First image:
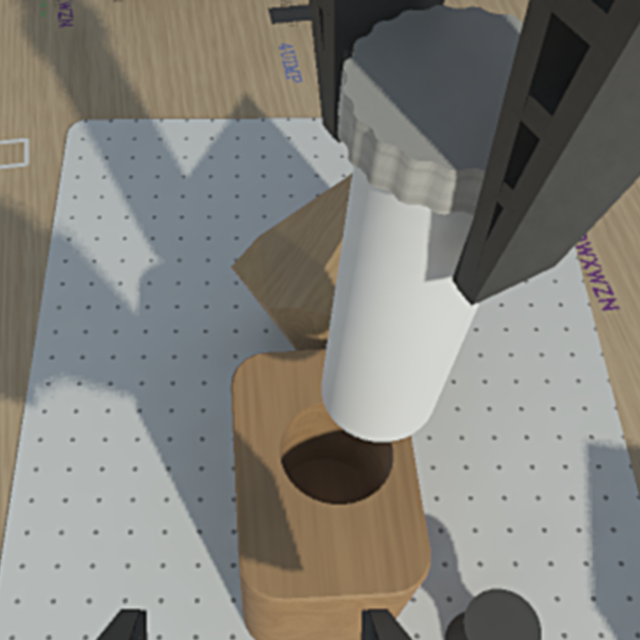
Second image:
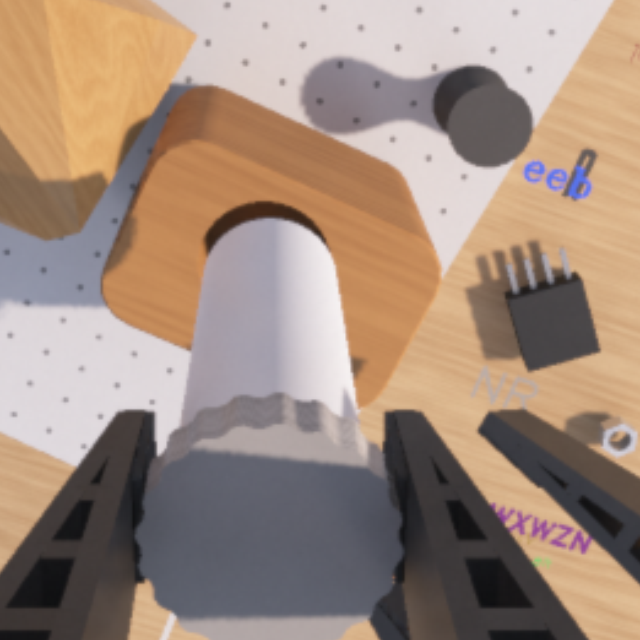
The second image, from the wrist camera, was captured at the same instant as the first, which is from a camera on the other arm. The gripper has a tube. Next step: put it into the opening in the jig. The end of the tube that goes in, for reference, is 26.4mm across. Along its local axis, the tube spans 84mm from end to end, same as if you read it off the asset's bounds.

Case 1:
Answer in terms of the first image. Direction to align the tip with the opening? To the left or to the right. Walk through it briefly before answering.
Tip at (377, 392), opening at (336, 451)
Gap along the axis ≈ 27.1 mm
Pushed straight in, it lands at (363, 442)
Its miss has a component of 23.9 px to the right
Scale that way ≈ 3.81 px/mm
Offset = 23.9 / 3.81 = 6.3 mm
So: Left

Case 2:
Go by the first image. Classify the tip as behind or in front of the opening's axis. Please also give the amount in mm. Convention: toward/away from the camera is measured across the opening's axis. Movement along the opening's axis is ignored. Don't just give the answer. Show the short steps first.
The first image: tip at (377, 392), opening at (336, 451)
The second image: tip at (269, 279), opening at (264, 264)
Let g be the gap along the axis, d the offset away from the first image's camera, and s the offset to the right in the first image
s ≈ 6.3 mm
In the first image it looks 15.5 mm out along the axis: 0.44 g + 0.9 d - 0.03 s = 15.5
In the second image it looks 3.0 mm out along the axis: 0.37 g - 0.64 d - 0.68 s = 3.0
Solving: g = 27.0 mm, d = 4.2 mm
So: 4.2 mm behind
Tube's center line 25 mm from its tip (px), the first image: (394, 331)
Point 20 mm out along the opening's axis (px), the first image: (344, 416)
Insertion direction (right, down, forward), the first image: [0.00, 0.46, 0.89]
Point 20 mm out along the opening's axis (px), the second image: (263, 300)
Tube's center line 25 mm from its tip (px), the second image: (269, 334)
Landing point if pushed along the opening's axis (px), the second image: (269, 232)

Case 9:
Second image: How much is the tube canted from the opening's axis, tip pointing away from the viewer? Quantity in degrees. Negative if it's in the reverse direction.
0
